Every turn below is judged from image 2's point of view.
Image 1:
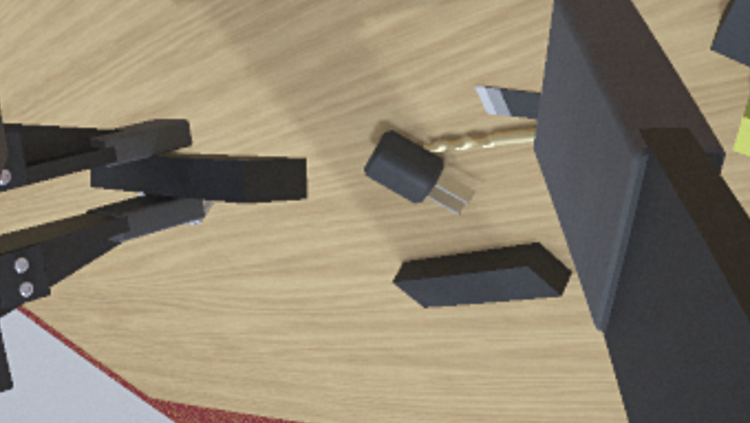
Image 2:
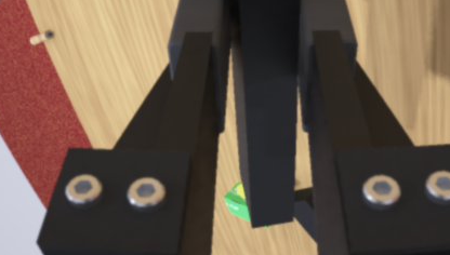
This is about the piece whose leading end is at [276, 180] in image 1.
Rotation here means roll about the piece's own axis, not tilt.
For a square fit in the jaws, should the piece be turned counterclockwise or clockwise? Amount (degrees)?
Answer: clockwise, 11°
